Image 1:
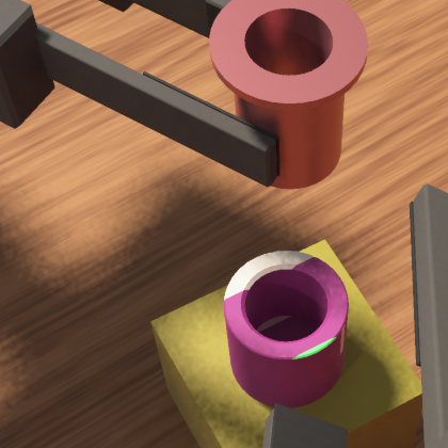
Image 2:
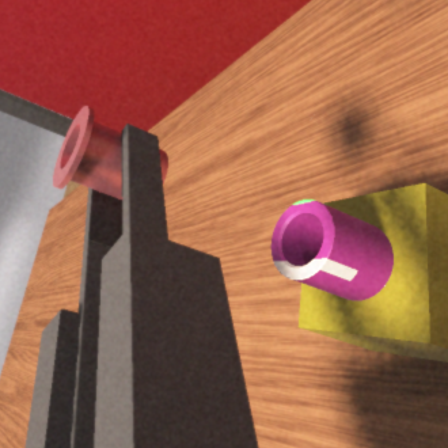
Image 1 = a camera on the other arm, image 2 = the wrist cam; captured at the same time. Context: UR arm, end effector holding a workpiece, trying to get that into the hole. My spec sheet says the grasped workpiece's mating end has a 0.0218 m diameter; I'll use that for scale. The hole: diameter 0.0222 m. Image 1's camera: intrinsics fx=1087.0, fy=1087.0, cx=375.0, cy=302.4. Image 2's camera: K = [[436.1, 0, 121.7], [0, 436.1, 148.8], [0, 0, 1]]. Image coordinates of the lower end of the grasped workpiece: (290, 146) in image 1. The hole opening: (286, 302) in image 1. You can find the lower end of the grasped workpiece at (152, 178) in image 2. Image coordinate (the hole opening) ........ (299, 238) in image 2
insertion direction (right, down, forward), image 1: [-0.06, 0.48, 0.87]
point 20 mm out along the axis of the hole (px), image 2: (260, 222)
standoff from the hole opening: 68.8 mm
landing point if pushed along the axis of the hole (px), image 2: (297, 236)
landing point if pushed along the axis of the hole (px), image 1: (291, 303)

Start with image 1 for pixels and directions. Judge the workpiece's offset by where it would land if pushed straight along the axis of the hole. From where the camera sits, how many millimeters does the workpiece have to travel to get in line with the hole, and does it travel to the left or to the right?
1.4 mm, to the left

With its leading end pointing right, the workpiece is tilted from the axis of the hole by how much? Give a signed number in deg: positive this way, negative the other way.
0

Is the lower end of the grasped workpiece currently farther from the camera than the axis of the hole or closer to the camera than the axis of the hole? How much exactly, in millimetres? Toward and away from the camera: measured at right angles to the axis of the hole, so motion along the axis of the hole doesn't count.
closer, 0.3 mm

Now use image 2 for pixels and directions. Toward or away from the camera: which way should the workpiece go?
Toward the camera
